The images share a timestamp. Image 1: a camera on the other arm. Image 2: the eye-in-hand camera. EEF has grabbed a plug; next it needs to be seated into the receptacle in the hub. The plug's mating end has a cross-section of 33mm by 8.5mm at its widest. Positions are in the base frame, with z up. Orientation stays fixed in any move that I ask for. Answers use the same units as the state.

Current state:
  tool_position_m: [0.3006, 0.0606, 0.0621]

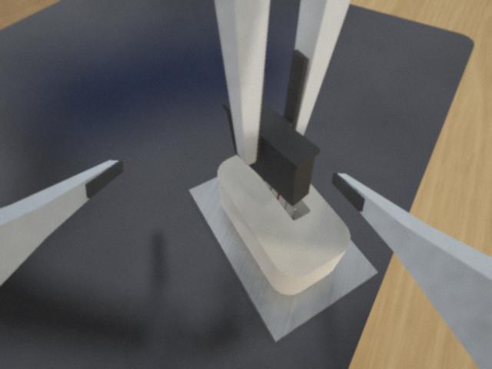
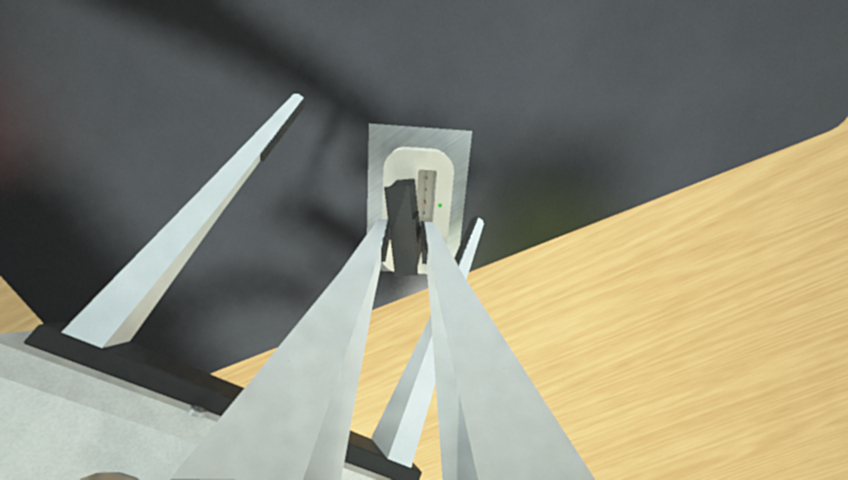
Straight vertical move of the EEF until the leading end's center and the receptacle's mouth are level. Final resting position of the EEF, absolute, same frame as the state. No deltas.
[0.3006, 0.0606, 0.0437]
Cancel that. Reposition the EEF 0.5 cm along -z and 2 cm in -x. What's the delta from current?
[-0.0200, 0.0000, -0.0050]
